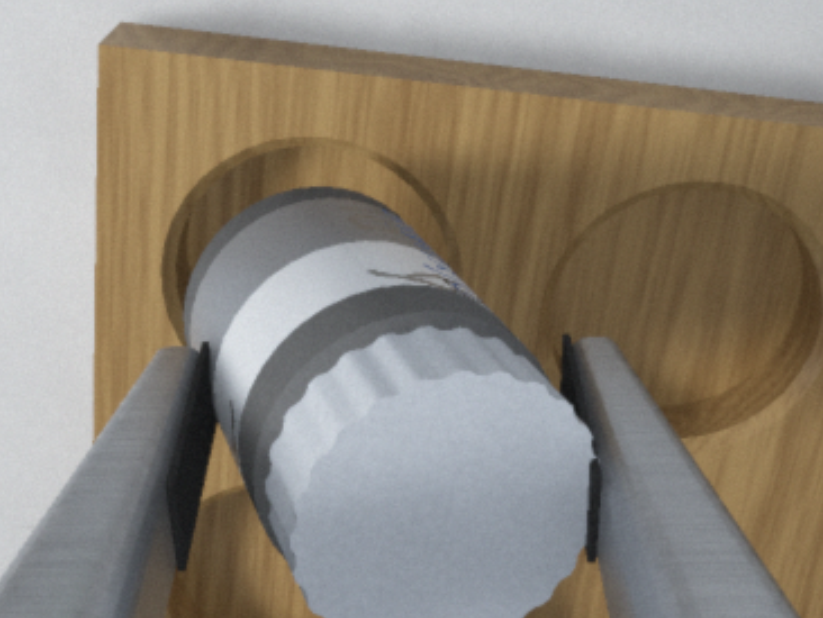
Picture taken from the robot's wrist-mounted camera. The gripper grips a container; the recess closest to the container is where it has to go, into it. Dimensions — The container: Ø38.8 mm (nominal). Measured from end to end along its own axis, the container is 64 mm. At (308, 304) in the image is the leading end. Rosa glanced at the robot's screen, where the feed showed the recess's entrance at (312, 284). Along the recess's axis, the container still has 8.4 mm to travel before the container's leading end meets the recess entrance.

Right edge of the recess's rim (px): (447, 308)
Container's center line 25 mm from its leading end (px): (354, 373)
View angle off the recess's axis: 22 degrees
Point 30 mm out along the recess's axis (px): (297, 365)
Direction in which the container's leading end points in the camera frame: [-0.31, -0.42, 0.85]
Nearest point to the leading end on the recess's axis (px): (308, 305)
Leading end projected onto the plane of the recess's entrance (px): (311, 283)
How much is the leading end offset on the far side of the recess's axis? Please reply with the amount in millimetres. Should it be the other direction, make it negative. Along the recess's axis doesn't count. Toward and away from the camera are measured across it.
0.0
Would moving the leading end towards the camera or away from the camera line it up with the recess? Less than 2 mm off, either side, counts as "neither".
neither
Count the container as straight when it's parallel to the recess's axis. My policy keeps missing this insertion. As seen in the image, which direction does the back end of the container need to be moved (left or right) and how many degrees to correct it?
Left, 18 degrees
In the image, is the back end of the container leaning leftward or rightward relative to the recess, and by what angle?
Rightward, 18°
